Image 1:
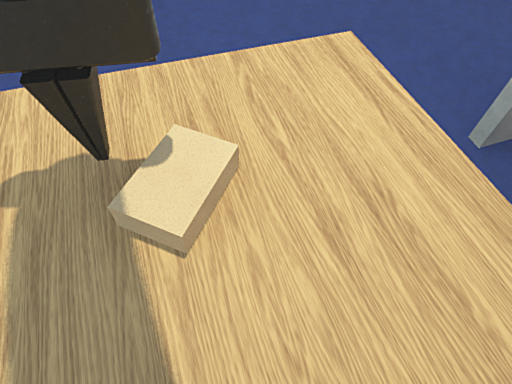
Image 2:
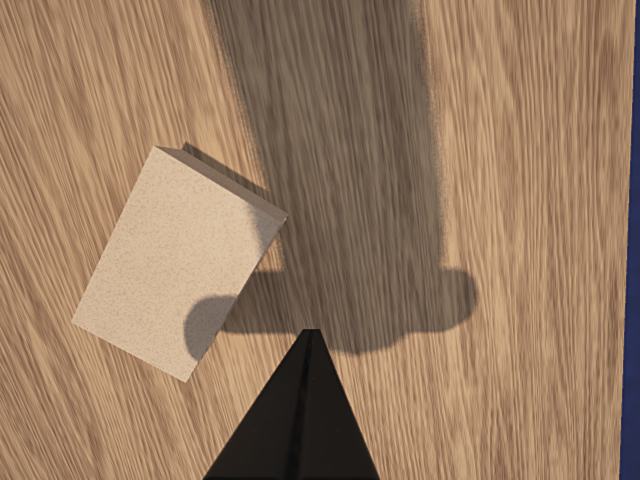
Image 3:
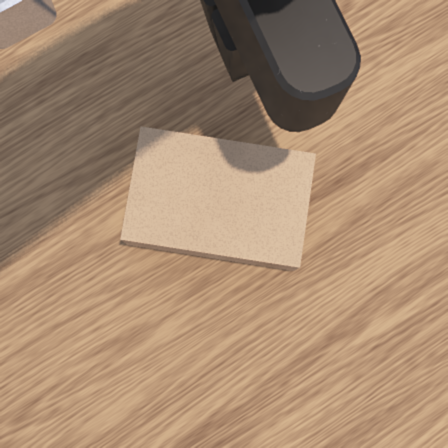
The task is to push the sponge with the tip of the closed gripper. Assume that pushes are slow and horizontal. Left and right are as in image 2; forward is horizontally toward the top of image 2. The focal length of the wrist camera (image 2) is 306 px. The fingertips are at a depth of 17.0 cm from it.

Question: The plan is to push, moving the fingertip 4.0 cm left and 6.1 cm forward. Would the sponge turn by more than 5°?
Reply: Yes

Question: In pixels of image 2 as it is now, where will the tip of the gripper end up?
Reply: (234, 230)

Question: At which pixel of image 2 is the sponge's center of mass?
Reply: (184, 265)

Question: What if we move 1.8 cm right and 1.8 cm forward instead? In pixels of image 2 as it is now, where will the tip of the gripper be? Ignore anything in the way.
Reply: (344, 309)

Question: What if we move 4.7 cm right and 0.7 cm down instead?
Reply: (394, 332)
